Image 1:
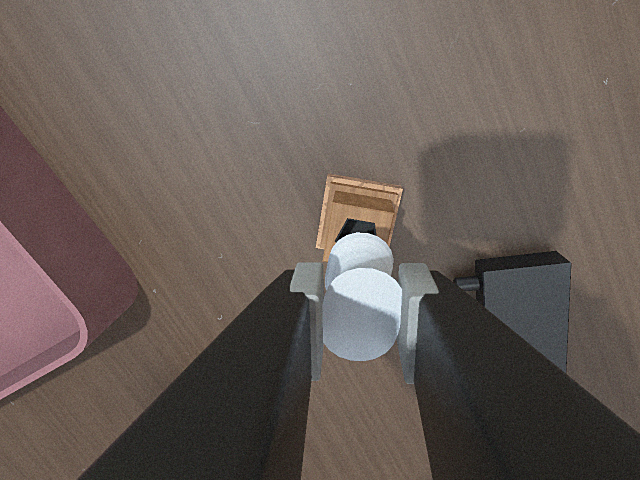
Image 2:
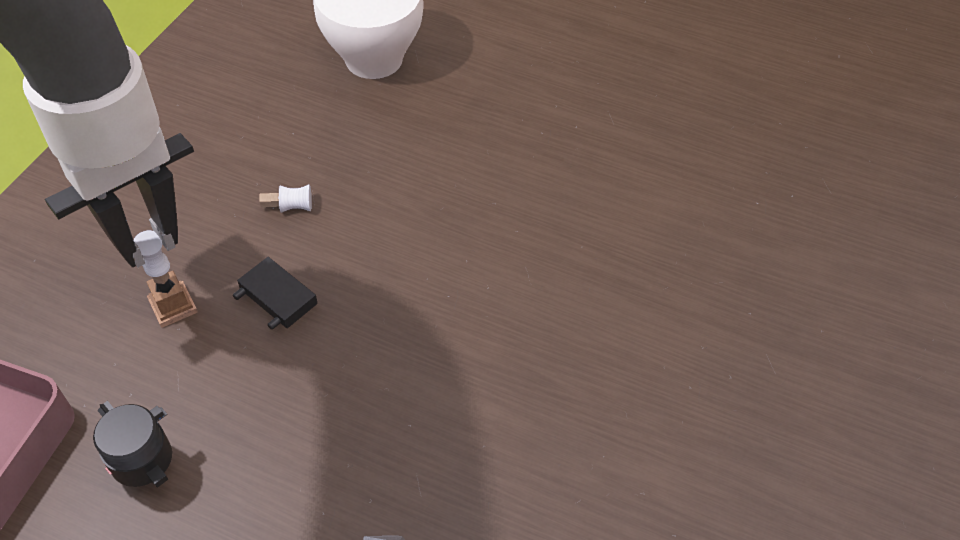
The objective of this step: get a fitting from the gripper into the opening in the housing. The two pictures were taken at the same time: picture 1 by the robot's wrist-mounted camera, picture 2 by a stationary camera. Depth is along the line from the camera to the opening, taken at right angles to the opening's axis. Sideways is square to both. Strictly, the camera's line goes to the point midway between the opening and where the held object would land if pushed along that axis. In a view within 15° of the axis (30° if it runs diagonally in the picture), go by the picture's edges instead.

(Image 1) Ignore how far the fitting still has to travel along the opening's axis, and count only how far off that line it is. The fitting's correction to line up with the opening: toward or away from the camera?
Toward
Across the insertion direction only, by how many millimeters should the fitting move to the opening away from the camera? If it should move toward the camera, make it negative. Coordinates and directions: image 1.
-0.7 mm
